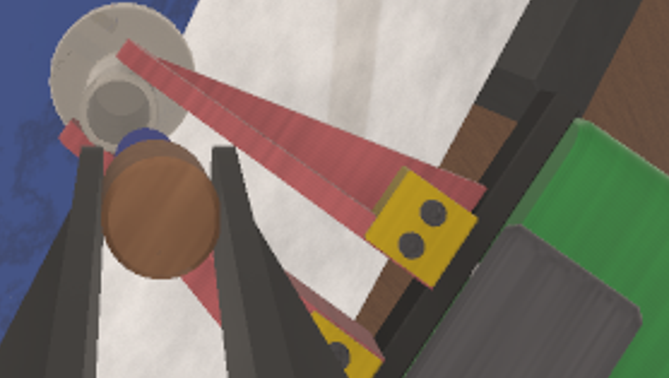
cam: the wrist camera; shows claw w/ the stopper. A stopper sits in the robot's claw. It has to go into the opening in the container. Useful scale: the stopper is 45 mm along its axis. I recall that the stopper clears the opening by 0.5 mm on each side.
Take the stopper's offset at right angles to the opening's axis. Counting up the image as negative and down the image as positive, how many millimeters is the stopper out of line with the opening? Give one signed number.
+5 mm
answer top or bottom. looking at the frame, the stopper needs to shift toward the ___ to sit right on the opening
top
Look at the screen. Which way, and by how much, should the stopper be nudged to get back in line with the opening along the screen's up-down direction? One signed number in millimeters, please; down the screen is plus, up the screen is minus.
-5 mm
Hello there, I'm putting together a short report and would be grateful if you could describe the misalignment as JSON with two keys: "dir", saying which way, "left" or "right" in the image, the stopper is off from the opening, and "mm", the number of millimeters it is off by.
{"dir": "right", "mm": 6}
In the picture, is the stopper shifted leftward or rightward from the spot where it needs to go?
It's shifted rightward.
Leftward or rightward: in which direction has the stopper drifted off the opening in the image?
Rightward
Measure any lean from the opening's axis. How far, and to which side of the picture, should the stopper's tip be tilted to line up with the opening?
3° to the right
